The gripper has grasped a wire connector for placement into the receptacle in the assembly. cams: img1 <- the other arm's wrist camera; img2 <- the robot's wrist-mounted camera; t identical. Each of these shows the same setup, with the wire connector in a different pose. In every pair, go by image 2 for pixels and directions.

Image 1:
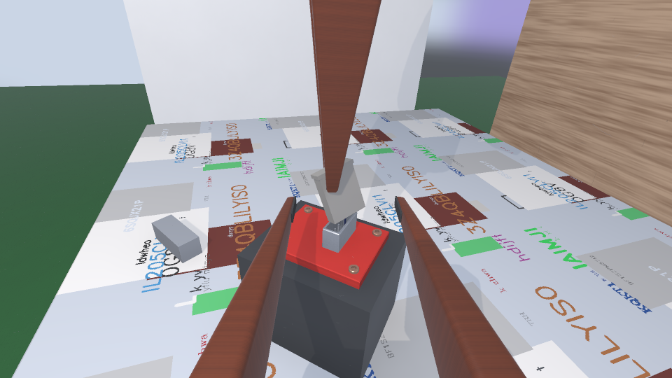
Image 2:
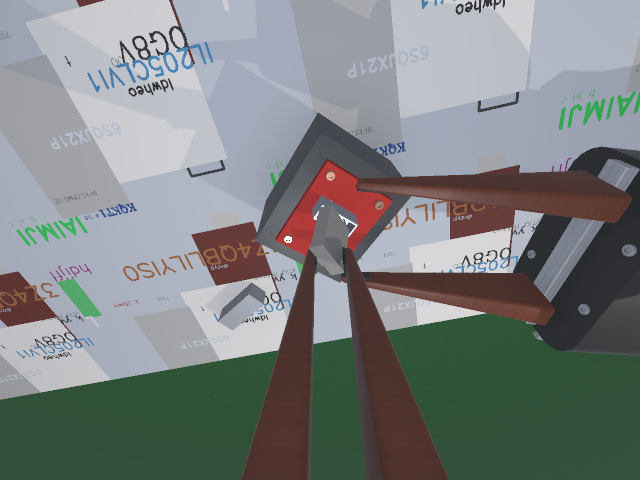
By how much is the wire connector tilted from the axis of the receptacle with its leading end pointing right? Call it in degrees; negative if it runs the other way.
14
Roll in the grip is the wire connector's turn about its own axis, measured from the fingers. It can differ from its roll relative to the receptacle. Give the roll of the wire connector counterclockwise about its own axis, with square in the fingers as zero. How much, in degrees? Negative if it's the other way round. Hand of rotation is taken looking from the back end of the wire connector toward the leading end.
29

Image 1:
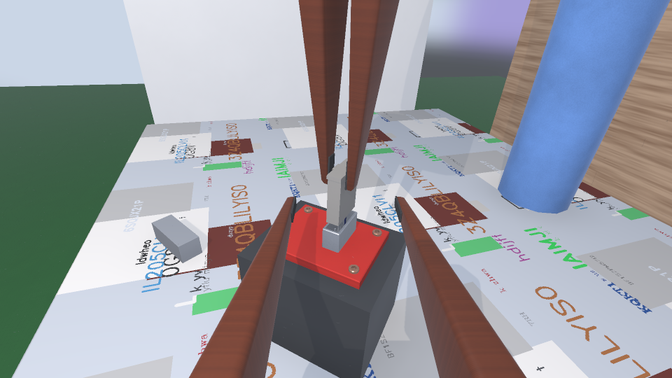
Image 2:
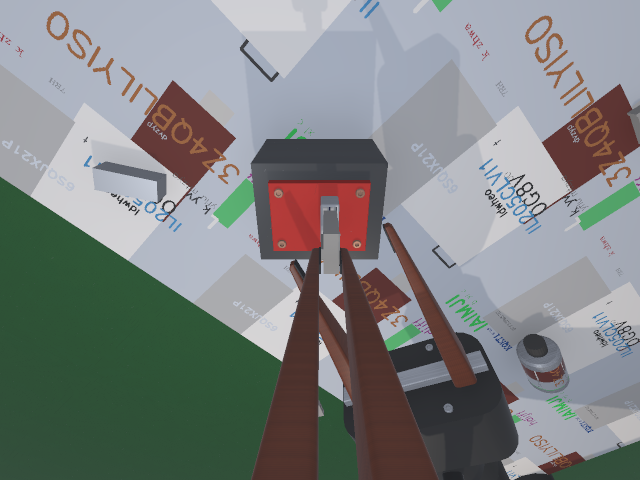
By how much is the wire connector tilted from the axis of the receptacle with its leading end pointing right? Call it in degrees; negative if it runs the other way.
0
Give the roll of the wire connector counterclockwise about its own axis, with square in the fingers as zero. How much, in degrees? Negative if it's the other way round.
0

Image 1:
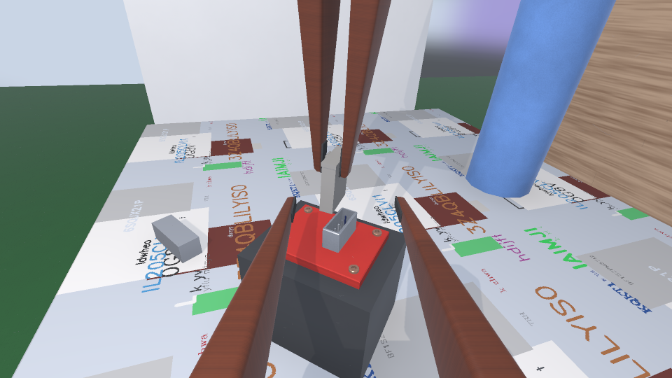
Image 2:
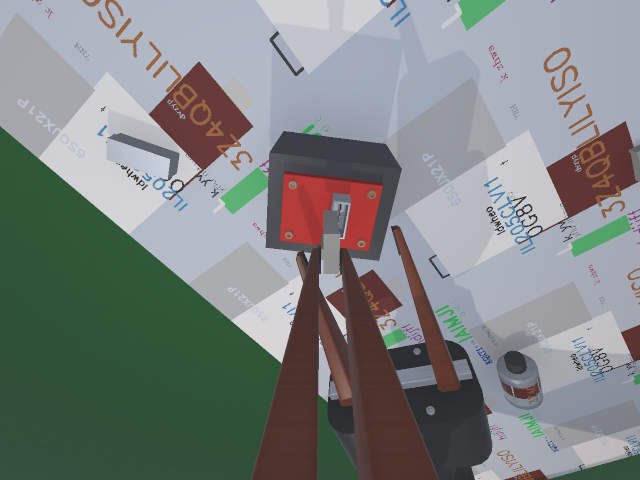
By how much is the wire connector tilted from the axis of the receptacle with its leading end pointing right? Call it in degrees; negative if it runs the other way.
-2
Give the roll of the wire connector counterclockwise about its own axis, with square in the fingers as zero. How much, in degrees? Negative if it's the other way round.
0

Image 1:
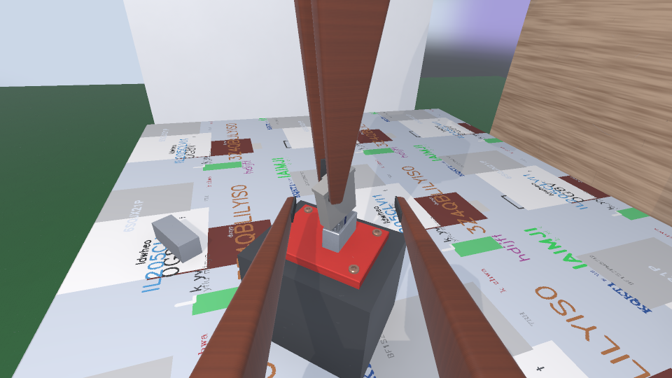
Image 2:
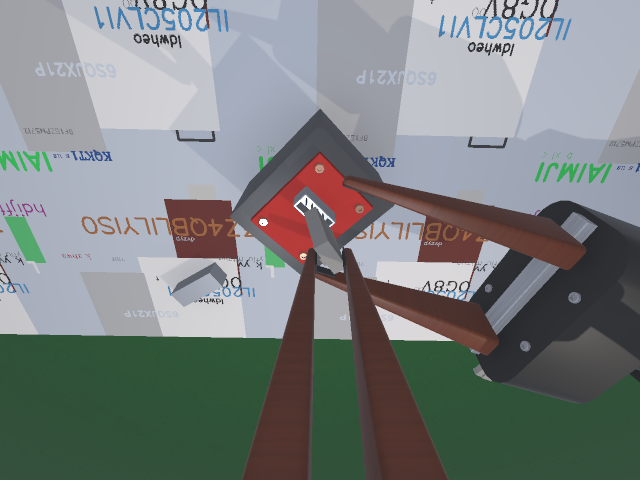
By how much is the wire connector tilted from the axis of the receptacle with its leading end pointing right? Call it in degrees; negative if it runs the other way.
-13
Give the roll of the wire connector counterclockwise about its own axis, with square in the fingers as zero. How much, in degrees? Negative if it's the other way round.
27

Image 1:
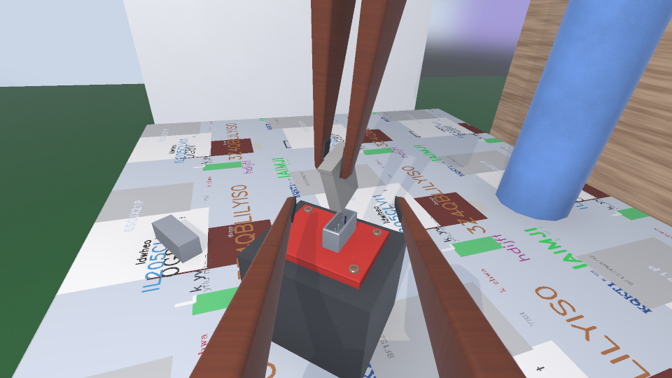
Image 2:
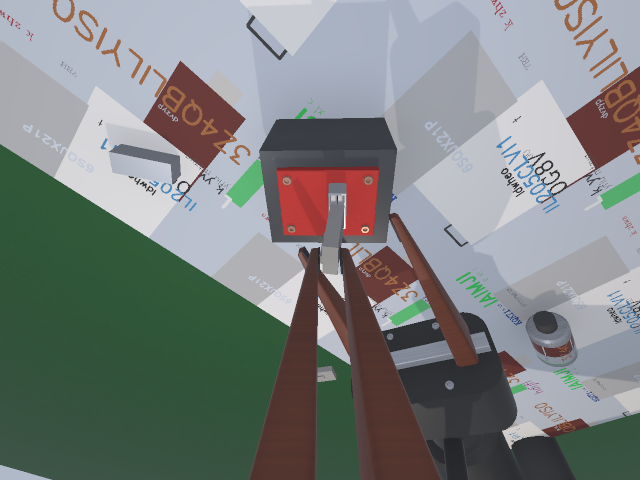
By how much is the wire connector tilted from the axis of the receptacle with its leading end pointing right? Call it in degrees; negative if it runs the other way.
7
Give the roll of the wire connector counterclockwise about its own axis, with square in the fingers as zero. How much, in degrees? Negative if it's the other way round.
2

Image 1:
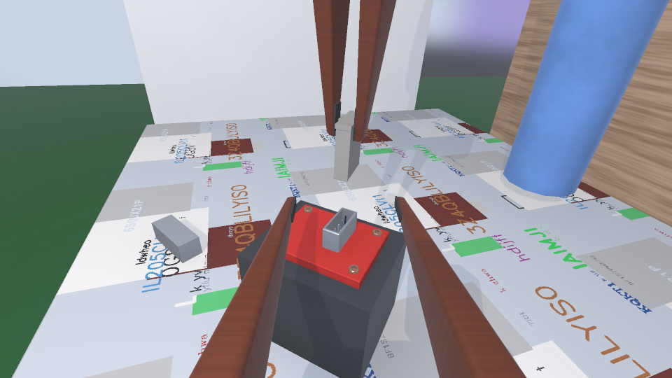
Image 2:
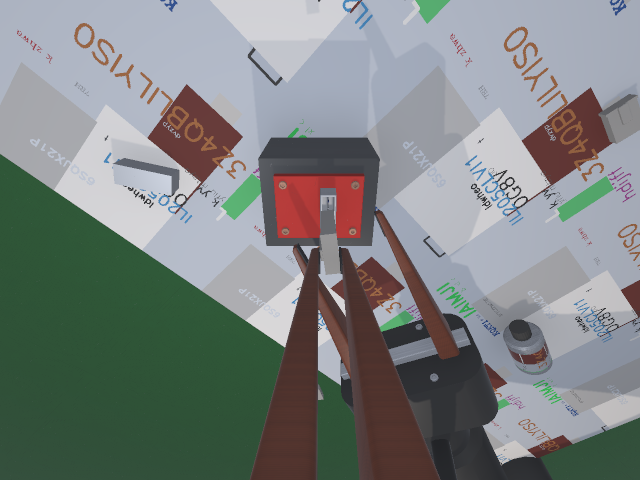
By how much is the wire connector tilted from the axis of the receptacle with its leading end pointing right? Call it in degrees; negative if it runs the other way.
0
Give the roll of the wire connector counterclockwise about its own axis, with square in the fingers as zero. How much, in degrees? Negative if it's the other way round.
7
